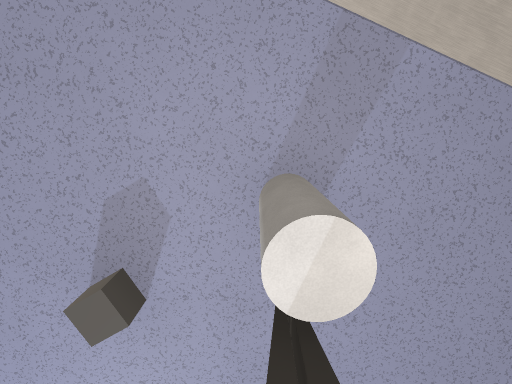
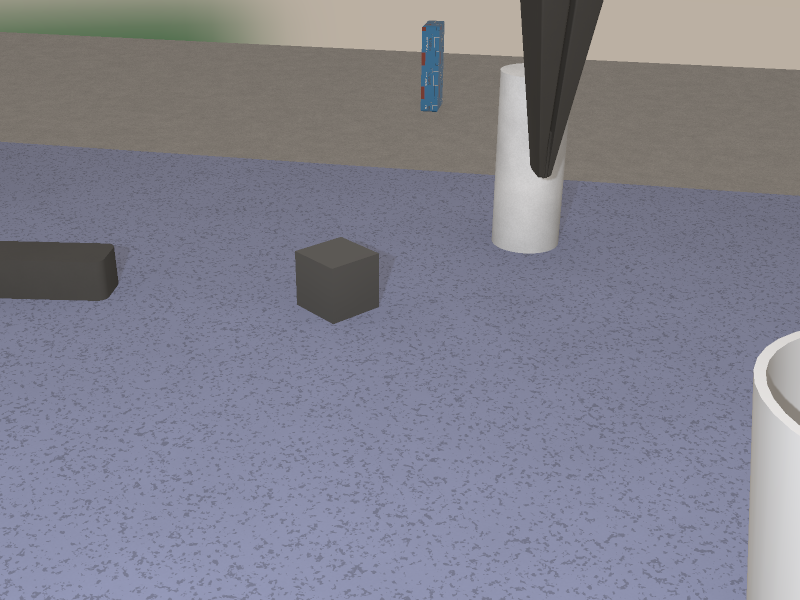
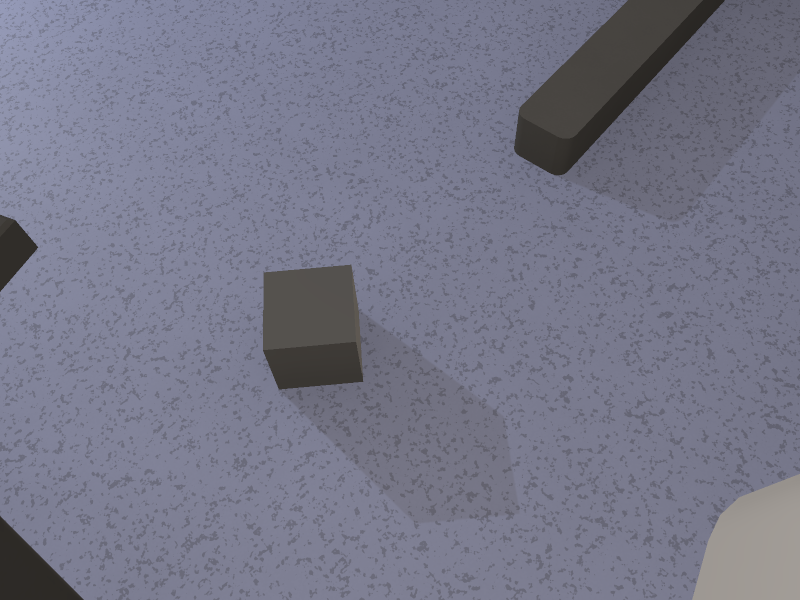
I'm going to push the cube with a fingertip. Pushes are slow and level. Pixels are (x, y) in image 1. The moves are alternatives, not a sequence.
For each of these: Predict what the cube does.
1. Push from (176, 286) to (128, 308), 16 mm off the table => It slides, and turns clockwise by about 20° (seen from above).
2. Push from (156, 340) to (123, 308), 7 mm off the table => It slides along with almost no turn.
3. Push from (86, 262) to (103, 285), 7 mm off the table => It slides along with almost no turn.
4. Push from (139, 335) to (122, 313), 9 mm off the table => It slides along with almost no turn.
